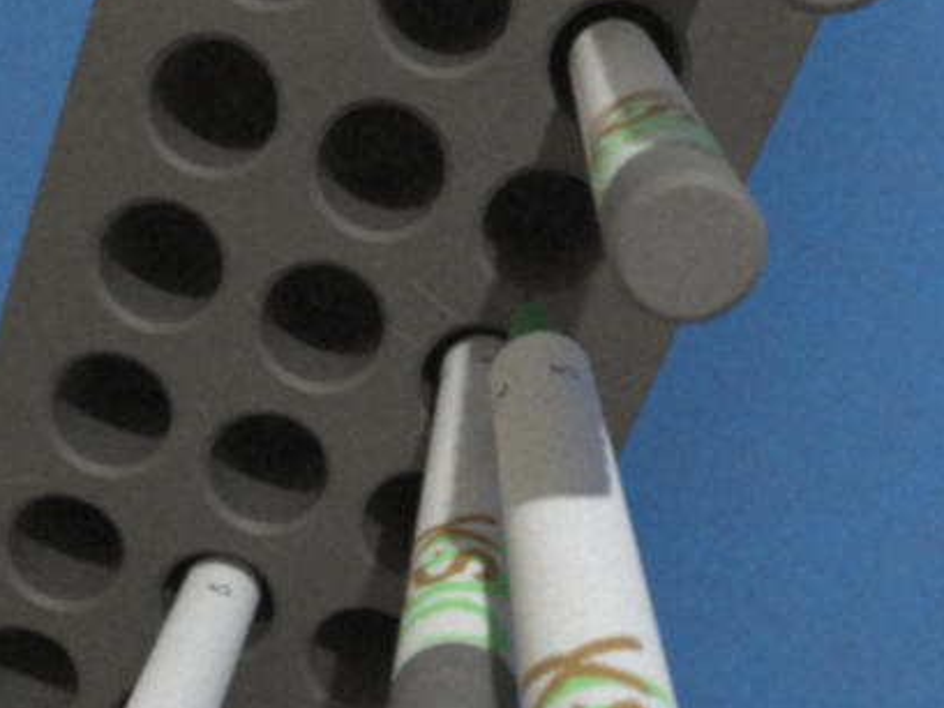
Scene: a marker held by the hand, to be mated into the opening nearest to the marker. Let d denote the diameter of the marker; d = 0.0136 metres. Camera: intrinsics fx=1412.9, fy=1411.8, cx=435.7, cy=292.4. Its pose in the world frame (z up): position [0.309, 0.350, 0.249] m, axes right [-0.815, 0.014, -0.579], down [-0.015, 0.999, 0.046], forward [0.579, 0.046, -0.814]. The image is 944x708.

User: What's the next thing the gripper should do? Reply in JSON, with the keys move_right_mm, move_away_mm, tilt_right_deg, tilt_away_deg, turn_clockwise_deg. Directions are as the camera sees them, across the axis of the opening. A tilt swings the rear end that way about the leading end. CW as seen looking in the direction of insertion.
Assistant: {"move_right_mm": 3.2, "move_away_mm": -6.6, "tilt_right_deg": -4, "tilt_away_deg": -5, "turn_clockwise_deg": 0}

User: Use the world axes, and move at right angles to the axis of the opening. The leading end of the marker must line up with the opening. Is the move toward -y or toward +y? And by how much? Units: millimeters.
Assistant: -y, 6.5 mm

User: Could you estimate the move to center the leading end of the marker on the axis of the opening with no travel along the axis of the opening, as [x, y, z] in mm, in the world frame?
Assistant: [-3.6, -6.5, -0.2]

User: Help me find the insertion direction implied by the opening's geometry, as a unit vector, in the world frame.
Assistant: [0.51, -0.26, -0.82]

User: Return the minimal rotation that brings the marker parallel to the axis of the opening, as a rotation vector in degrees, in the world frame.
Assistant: [5, 4, 2]
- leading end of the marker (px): (526, 294)
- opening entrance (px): (545, 234)
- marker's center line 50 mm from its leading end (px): (553, 450)
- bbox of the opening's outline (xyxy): [480, 171, 611, 296]
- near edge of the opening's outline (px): (544, 171)
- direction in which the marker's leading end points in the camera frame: [-0.01, -0.38, 0.93]
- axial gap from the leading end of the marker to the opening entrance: 10.4 mm
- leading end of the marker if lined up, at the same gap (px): (546, 252)
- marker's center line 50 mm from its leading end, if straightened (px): (526, 419)
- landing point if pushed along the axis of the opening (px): (526, 275)
